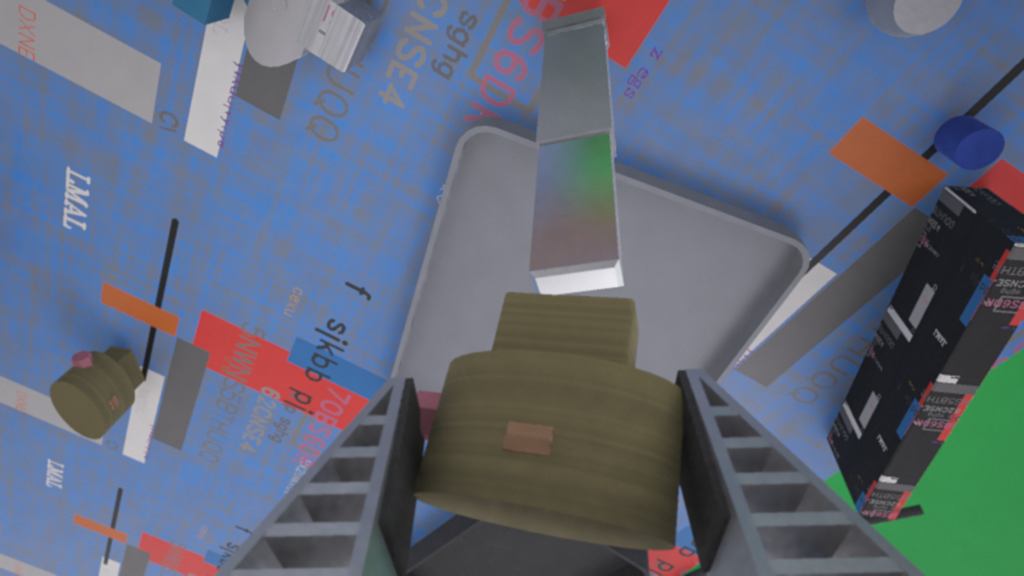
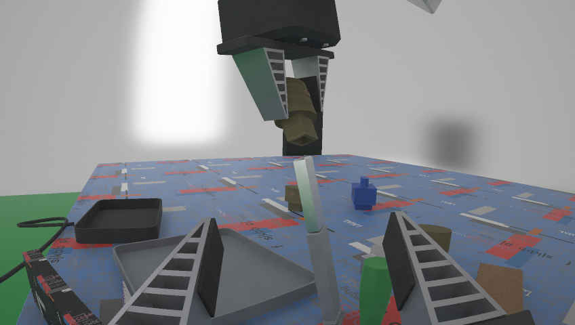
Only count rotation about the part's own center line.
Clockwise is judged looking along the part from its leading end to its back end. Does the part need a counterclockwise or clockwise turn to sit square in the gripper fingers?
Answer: Counterclockwise
